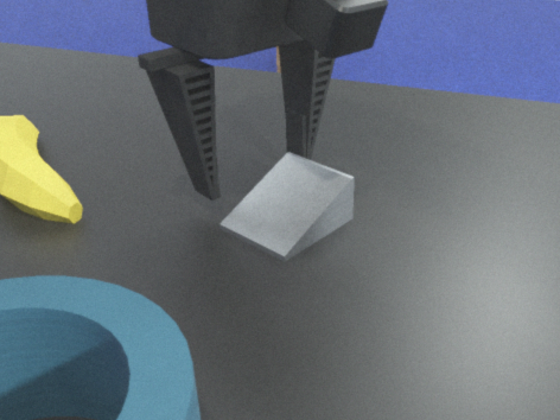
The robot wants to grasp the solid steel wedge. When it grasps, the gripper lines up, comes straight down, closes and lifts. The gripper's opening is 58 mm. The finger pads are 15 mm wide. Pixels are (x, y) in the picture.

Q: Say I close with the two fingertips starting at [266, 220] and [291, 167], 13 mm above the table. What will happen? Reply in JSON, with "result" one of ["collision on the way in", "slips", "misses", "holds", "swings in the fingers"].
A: {"result": "slips"}
